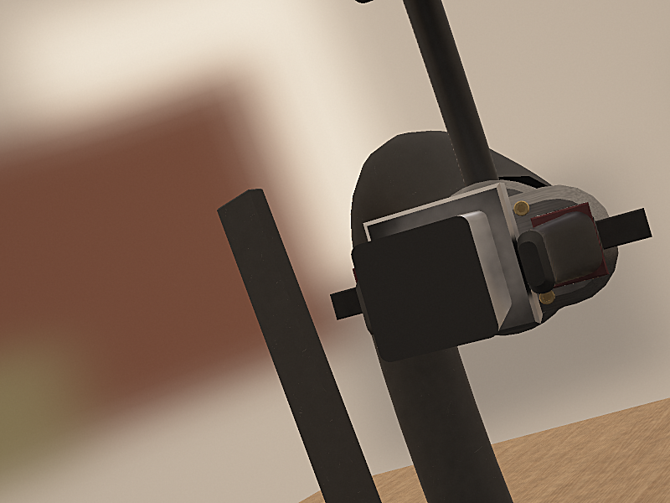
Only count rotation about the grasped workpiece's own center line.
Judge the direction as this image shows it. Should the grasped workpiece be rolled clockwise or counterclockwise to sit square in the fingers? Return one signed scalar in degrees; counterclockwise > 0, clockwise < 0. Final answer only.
0
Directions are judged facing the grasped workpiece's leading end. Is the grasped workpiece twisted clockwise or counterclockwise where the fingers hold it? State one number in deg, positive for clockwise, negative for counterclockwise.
0
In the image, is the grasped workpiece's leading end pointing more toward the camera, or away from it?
Toward
